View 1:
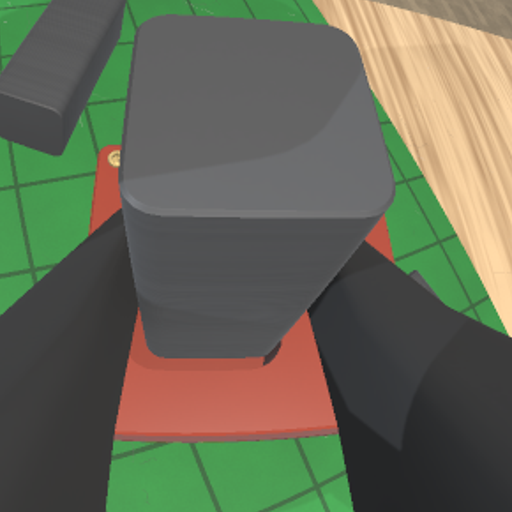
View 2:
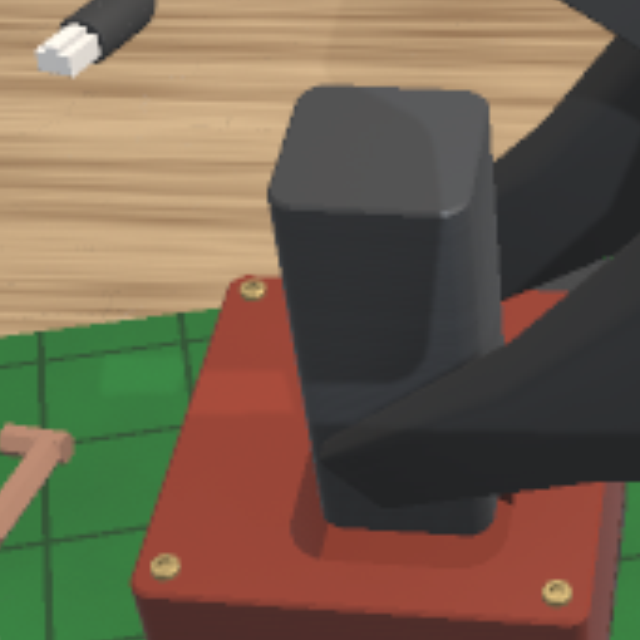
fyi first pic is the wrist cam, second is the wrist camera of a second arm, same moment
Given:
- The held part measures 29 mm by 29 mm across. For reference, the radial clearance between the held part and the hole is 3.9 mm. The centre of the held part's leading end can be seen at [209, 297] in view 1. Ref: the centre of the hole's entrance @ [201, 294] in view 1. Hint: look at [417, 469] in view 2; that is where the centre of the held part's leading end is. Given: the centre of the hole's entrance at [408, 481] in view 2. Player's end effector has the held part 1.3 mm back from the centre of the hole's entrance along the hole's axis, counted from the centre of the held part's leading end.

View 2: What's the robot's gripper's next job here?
It's lined up and straight, so push it straight in.
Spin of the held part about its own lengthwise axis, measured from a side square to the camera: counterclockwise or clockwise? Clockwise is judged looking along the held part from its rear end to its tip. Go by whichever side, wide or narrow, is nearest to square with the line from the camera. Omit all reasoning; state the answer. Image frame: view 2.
clockwise
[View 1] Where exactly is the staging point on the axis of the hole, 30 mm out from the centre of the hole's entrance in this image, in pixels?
[212, 241]
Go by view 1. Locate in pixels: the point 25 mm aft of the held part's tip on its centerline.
[219, 256]
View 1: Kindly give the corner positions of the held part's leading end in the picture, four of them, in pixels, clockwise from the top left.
[150, 242], [265, 243], [273, 355], [147, 355]
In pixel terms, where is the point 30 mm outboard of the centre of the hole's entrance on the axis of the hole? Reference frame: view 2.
[393, 355]
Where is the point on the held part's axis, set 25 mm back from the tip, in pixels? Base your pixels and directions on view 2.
[405, 365]
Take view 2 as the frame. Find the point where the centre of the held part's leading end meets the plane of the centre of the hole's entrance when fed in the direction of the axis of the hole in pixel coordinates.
[418, 474]
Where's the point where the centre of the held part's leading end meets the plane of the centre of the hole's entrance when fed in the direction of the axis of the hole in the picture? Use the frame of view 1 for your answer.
[209, 299]
